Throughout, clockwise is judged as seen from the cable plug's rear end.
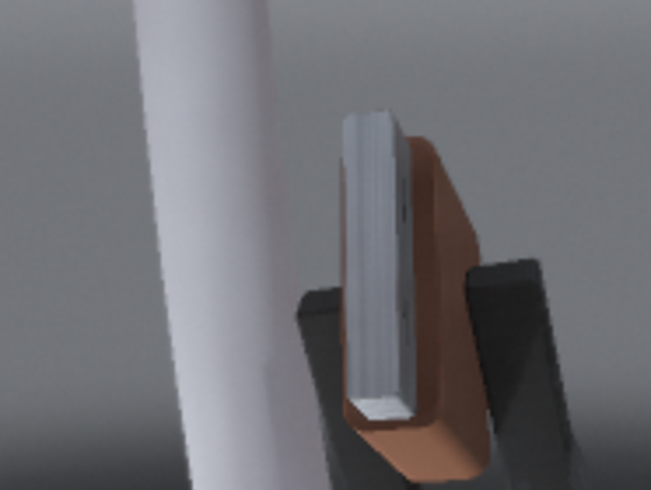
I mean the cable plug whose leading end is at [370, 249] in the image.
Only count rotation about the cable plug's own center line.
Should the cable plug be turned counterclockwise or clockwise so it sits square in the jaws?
clockwise

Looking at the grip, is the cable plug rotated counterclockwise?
yes

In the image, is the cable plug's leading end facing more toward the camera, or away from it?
toward
